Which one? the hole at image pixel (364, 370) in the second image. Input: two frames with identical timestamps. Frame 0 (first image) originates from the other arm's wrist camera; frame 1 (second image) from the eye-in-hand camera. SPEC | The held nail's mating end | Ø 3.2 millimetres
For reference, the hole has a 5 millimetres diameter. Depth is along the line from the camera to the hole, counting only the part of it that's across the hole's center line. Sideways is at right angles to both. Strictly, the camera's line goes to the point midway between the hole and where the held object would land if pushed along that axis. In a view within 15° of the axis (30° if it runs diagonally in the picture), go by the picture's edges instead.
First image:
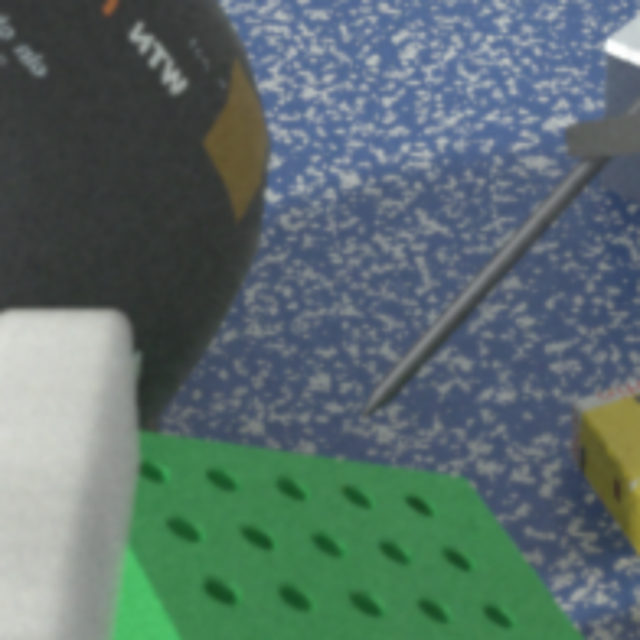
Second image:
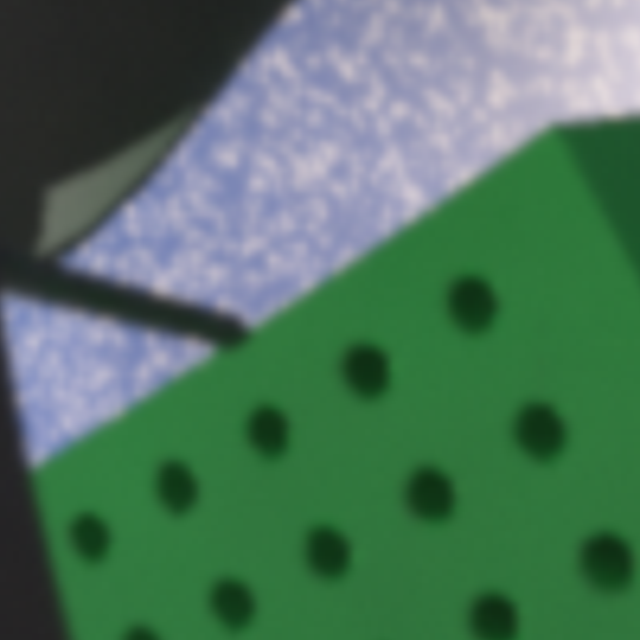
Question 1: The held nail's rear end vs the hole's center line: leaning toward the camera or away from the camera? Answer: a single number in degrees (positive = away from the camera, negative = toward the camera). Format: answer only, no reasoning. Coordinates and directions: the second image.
-17
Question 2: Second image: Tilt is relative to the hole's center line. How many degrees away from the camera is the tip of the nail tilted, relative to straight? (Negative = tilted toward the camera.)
17°
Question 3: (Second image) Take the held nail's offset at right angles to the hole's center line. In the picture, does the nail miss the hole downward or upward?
It misses upward in the picture.
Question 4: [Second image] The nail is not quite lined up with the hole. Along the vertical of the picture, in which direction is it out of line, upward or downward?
Upward
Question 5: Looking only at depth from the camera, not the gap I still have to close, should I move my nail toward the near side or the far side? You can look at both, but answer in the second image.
Toward the near side.
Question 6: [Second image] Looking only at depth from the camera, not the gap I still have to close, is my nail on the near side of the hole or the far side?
It's on the far side.
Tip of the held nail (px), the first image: [361, 418]
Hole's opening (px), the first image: [358, 496]
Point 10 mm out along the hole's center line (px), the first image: [390, 444]
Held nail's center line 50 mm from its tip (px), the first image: [590, 165]
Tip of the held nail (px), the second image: [250, 337]
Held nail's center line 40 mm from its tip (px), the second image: [33, 279]
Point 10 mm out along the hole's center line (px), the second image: [298, 387]
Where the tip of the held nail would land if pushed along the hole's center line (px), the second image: [317, 323]
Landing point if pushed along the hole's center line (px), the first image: [329, 469]
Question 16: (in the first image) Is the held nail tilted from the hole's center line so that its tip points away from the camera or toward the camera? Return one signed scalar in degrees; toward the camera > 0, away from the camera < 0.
17
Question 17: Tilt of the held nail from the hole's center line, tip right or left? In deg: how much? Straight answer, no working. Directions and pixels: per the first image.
Left, 10°
